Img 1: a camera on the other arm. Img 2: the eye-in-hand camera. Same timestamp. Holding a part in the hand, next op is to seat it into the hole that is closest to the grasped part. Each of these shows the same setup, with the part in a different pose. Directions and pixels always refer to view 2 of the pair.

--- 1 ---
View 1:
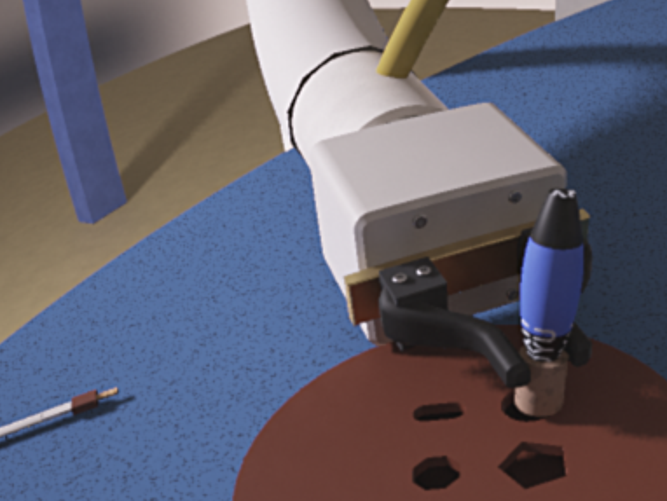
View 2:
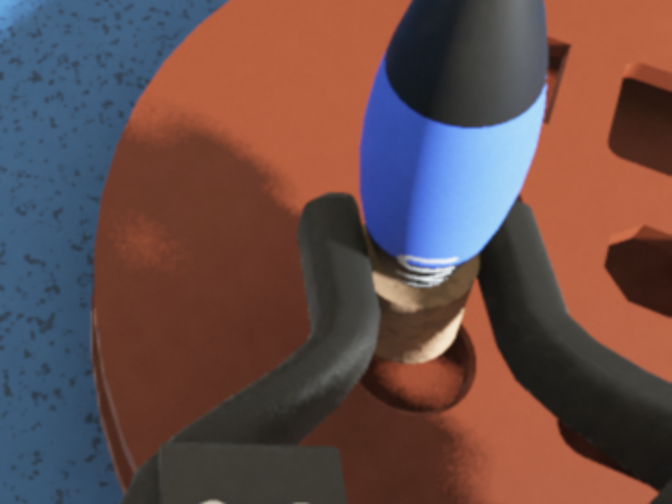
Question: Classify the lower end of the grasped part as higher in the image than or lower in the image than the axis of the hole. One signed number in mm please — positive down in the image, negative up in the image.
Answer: -4
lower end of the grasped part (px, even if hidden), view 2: [400, 315]
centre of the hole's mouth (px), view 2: [409, 351]
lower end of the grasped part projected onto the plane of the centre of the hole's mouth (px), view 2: [396, 322]
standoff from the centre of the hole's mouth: 2 mm

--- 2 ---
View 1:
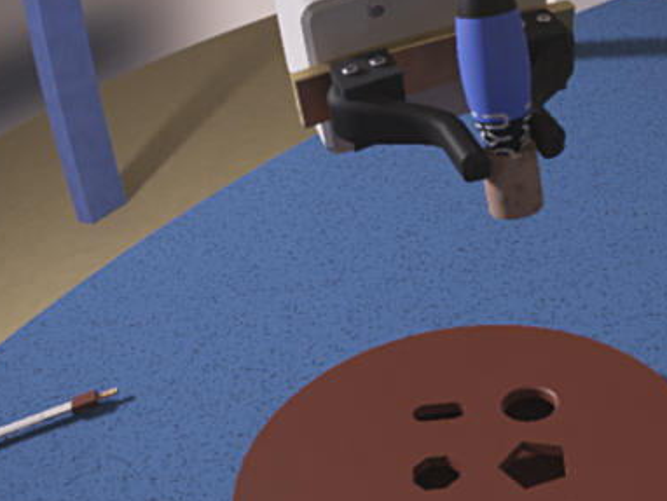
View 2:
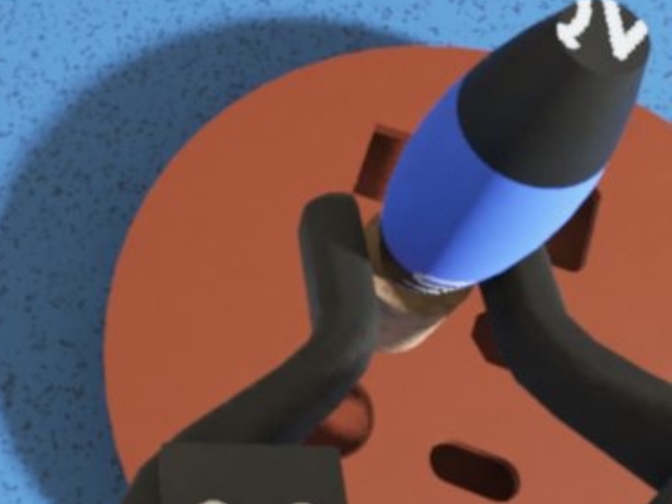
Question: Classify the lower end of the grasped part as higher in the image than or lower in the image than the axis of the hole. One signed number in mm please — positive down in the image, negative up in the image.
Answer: 0
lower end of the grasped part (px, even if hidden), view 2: [380, 301]
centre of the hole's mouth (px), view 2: [326, 412]
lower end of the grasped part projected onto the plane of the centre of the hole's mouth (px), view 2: [325, 411]
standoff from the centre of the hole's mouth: 67 mm

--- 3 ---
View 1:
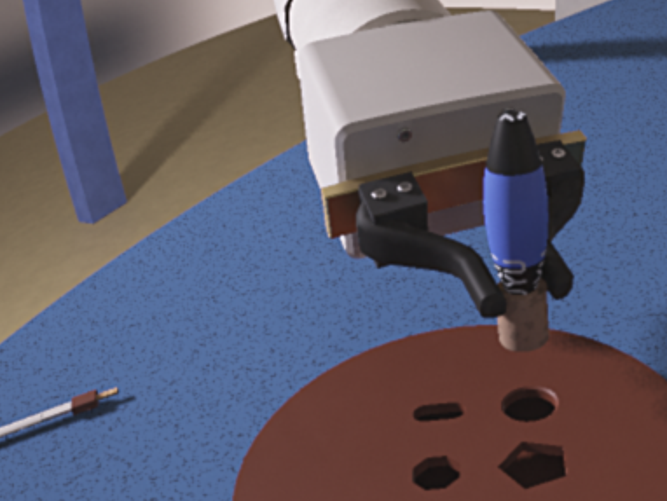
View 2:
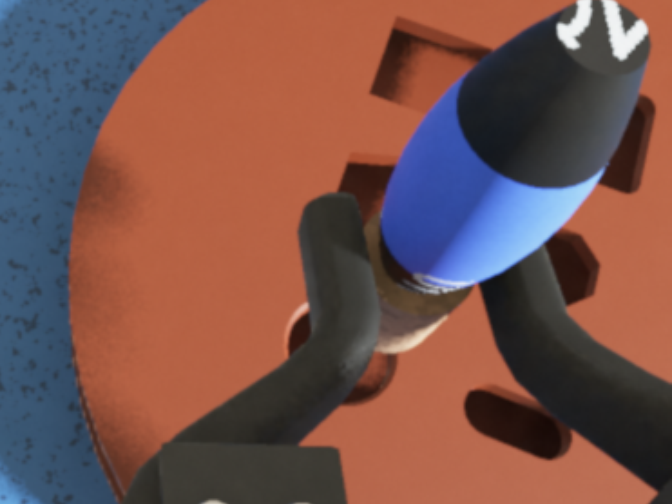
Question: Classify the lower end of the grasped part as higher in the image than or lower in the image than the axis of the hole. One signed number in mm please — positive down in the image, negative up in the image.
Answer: 0
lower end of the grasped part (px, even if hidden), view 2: [380, 301]
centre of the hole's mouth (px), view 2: [340, 349]
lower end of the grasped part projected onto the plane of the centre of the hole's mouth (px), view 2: [340, 349]
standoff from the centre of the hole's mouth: 25 mm

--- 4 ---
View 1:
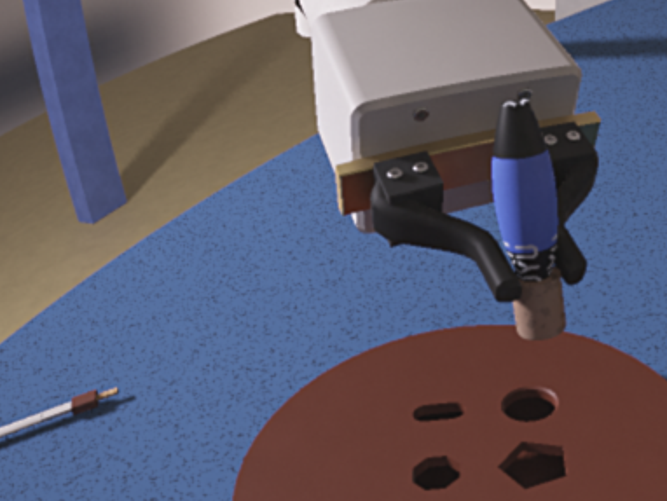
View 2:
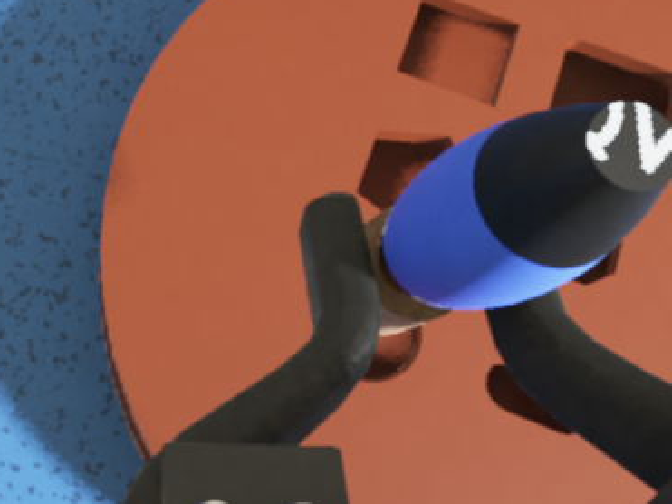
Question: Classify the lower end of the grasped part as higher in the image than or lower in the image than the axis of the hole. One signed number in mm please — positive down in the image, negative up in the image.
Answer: 0
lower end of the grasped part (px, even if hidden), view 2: [373, 283]
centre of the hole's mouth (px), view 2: [366, 326]
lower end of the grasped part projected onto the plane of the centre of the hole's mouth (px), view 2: [332, 324]
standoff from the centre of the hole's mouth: 26 mm
